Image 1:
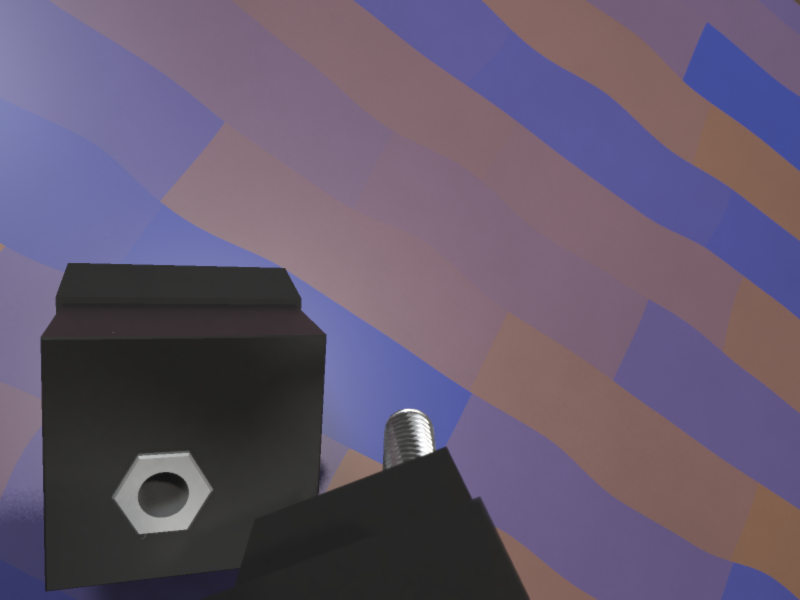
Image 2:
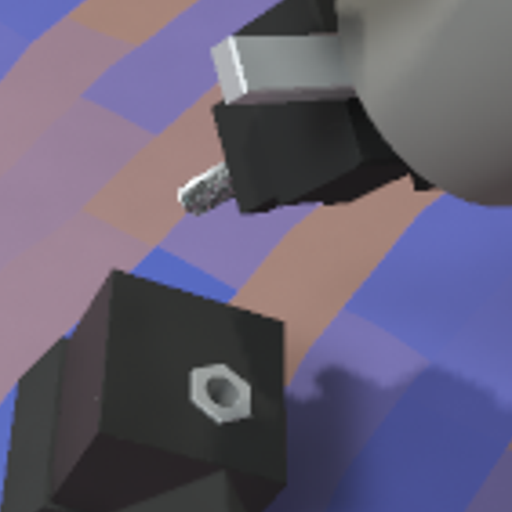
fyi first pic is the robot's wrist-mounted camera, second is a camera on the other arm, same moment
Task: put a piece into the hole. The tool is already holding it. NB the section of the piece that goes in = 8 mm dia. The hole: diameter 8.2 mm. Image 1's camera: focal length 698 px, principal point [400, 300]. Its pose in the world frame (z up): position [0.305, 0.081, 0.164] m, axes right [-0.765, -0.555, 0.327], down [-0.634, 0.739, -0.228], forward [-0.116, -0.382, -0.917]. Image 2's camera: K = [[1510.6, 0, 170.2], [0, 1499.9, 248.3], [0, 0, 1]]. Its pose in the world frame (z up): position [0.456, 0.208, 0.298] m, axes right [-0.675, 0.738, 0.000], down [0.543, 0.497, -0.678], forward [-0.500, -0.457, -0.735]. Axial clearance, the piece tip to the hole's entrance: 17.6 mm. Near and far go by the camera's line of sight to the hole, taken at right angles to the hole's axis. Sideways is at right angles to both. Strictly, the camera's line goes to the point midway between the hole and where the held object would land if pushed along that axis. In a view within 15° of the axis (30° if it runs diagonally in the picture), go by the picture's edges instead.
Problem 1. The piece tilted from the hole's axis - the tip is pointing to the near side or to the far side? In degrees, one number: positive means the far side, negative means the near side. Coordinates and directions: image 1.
-3

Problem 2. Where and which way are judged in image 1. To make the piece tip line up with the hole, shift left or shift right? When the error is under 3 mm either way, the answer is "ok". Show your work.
Tip at [409, 429], hole at [163, 494]
Gap along the axis ≈ 17.6 mm
Pushed straight in, it lands at [376, 395]
Its miss has a component of 234.3 px right
Scale that way ≈ 5.87 px/mm
Offset = 234.3 / 5.87 = 39.9 mm
So: Left

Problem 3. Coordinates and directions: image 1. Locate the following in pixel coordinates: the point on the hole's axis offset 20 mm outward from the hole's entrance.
[165, 556]

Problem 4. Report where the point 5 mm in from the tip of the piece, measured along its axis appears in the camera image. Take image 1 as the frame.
[409, 446]

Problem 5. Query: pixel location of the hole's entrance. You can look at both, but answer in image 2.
[222, 391]

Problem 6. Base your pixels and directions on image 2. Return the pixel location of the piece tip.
[193, 199]

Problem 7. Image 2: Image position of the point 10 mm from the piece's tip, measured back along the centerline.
[218, 185]

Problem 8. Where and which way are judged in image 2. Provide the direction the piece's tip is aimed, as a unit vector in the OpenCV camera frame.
[-0.53, 0.28, 0.80]

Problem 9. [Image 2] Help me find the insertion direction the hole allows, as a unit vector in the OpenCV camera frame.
[-0.40, 0.61, 0.69]

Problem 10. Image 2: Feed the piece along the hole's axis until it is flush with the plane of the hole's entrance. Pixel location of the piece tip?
[162, 247]
